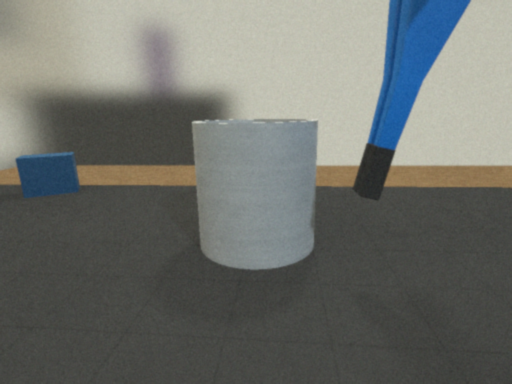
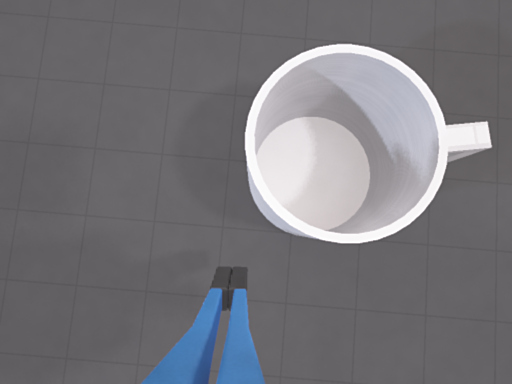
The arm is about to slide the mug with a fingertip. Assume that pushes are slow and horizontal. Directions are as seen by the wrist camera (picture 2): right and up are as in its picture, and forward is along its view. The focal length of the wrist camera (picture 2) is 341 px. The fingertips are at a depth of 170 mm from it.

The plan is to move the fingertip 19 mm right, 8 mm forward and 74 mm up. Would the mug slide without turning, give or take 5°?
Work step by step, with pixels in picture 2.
The push goes from (232, 276) to (269, 130).
In picture 2, it goes mostly up.
The center of mass is at (332, 162). Projected to the push's height, it's at (337, 158).
The push's line passes left of the center of mass.
Pushing up, left of the center of mass, turns it clockwise.
Answer: No.
